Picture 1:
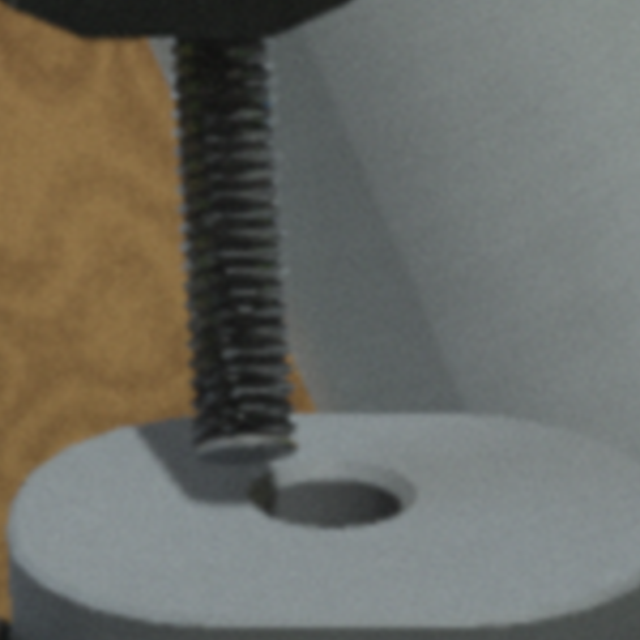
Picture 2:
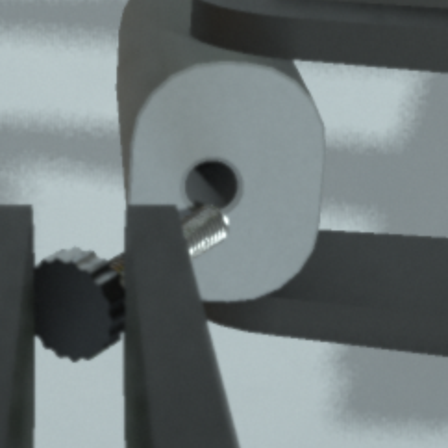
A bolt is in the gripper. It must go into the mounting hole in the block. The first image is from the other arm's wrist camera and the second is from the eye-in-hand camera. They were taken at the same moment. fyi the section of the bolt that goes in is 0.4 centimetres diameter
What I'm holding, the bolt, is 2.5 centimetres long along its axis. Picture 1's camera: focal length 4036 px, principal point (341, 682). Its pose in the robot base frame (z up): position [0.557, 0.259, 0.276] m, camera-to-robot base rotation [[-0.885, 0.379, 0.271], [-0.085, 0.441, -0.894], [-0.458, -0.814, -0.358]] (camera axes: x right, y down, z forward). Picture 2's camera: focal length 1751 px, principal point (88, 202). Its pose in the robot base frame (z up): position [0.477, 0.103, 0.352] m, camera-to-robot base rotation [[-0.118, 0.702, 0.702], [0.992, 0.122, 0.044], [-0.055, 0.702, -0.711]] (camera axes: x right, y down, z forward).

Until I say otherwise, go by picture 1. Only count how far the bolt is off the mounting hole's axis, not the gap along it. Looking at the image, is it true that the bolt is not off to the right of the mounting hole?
Yes
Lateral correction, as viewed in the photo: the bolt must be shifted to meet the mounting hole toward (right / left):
Right
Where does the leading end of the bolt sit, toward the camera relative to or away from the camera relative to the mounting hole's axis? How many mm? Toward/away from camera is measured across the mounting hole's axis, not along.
toward, 0.2 mm
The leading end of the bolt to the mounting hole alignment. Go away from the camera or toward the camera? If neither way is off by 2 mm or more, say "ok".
ok
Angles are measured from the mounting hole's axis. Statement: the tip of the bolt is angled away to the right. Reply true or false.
true
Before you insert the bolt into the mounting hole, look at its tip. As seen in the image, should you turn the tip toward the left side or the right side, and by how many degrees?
The left side, 3 degrees
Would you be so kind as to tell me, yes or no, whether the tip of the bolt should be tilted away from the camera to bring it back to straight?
Yes
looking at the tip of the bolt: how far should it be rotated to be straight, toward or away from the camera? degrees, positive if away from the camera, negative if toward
+34°
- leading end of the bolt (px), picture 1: (246, 454)
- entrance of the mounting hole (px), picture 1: (332, 493)
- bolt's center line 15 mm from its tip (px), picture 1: (221, 62)
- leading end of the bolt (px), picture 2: (212, 223)
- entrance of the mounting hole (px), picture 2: (211, 187)
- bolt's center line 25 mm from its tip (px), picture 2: (66, 309)
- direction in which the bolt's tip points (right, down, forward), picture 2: [0.56, -0.29, 0.78]
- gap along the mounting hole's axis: 1.7 mm
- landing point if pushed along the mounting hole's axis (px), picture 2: (211, 218)
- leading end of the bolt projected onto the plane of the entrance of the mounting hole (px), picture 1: (246, 496)
